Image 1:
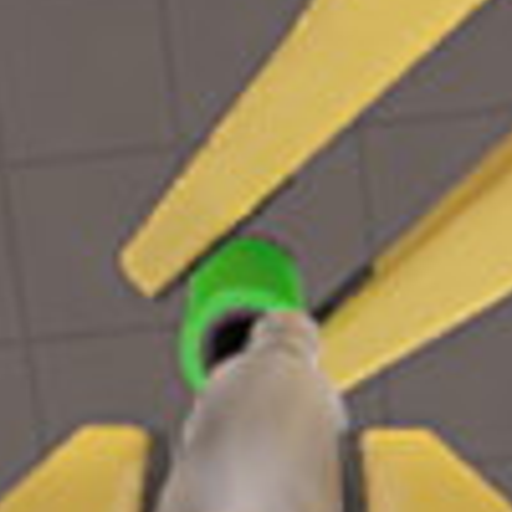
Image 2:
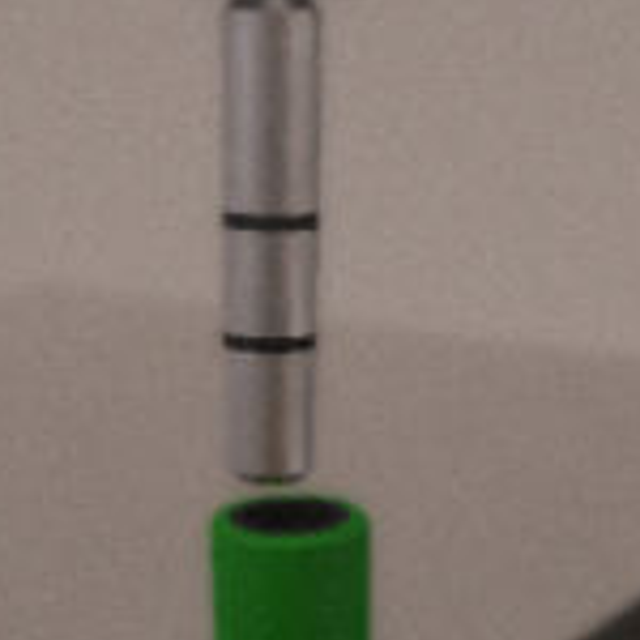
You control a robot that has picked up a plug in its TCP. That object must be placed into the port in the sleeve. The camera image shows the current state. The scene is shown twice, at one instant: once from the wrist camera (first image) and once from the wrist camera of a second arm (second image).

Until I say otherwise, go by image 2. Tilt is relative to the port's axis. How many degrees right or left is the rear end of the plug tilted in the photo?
2° right.
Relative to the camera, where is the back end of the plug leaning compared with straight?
Away from the camera
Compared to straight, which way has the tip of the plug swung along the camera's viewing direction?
Toward the camera
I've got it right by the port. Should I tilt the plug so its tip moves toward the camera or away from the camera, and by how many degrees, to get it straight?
Tip away from the camera, 3°
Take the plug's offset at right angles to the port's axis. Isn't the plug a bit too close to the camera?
Yes
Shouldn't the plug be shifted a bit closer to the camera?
No
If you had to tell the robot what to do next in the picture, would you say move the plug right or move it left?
I'd say move it right.
